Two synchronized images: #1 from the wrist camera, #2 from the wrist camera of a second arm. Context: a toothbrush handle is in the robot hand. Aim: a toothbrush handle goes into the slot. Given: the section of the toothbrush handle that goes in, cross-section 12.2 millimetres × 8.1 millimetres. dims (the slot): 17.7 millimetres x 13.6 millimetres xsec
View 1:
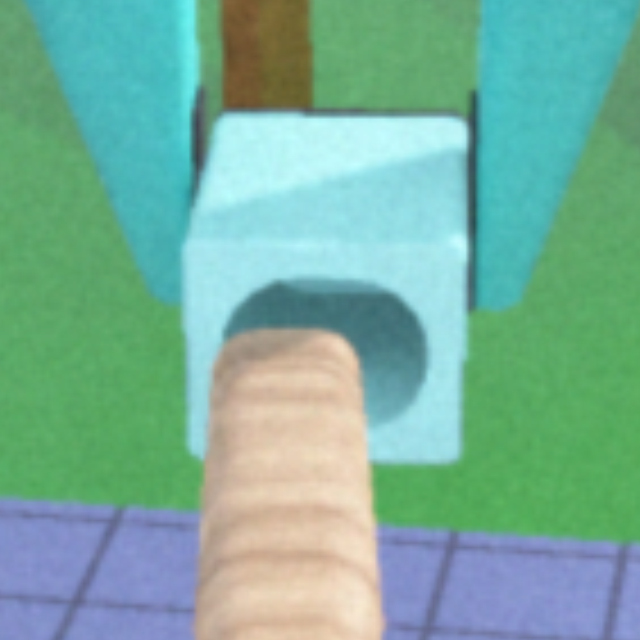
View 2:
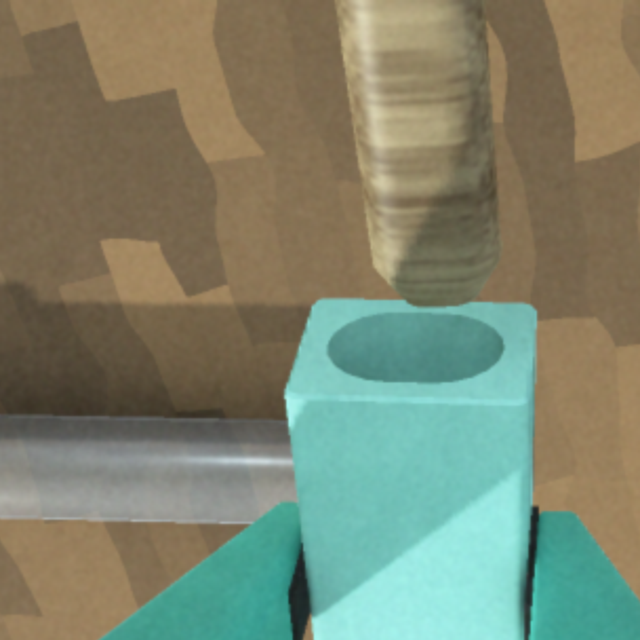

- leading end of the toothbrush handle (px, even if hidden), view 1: [285, 365]
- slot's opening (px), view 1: [324, 356]
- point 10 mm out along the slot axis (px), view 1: [319, 399]
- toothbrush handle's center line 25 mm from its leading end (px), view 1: [286, 455]
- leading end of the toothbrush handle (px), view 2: [441, 292]
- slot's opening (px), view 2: [415, 346]
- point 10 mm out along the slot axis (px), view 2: [411, 253]
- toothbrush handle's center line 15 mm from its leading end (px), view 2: [425, 145]
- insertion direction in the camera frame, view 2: [0.01, 0.75, 0.66]
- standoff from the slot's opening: 6.9 mm
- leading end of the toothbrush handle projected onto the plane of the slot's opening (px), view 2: [443, 356]
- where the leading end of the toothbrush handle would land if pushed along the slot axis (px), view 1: [289, 335]
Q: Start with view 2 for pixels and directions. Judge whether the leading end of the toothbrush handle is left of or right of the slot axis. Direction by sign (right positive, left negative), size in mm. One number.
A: 2.7
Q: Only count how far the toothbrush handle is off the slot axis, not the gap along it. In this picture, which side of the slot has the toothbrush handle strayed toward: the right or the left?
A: It has strayed toward the right.
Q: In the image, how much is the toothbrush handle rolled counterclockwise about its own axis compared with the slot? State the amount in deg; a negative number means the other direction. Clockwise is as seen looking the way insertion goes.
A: 2
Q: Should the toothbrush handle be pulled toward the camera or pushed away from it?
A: pushed
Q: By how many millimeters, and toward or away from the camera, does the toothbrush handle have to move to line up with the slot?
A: 2.1 mm away from the camera.
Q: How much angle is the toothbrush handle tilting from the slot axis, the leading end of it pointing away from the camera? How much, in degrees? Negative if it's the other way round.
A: 5
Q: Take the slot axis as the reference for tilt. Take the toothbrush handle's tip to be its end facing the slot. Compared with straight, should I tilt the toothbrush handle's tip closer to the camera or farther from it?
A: Closer to the camera.
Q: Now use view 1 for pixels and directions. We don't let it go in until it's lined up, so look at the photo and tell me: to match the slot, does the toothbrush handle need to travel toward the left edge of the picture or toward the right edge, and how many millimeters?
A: Toward the right edge, 3.1 mm
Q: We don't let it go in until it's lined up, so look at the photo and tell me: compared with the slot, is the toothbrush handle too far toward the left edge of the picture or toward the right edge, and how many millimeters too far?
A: Toward the left edge, 3.1 mm
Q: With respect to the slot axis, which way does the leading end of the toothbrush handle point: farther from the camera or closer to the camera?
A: farther
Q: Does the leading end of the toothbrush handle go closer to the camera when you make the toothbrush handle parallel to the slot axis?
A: yes
